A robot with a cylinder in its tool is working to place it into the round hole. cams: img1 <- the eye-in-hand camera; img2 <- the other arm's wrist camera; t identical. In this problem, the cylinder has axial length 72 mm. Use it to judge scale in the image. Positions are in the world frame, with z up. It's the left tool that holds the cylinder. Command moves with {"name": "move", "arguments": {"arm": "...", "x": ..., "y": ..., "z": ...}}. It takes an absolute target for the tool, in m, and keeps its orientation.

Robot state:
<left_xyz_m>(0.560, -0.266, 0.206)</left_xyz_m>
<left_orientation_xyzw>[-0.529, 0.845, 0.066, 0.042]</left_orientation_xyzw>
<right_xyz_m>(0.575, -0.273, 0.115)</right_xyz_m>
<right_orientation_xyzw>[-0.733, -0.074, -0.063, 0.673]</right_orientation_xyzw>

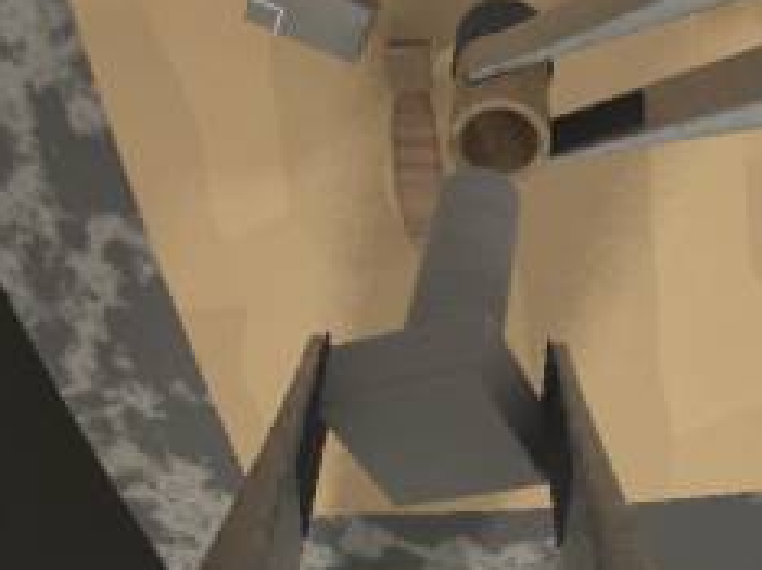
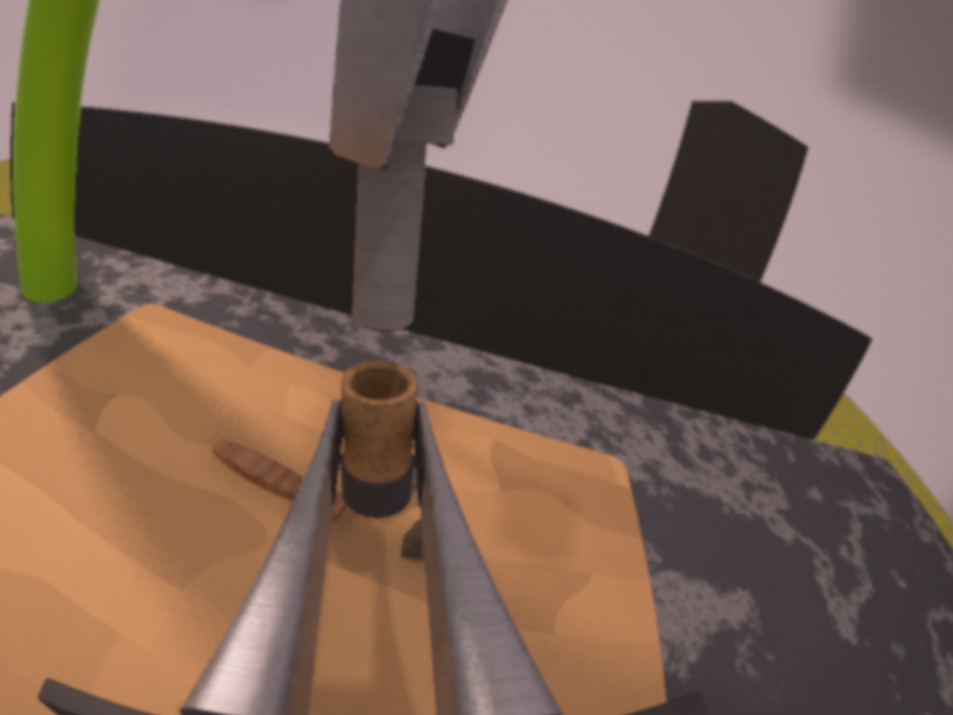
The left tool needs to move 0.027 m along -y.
{"name": "move", "arguments": {"arm": "left", "x": 0.560, "y": -0.293, "z": 0.206}}
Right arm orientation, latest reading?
[-0.733, -0.074, -0.063, 0.673]
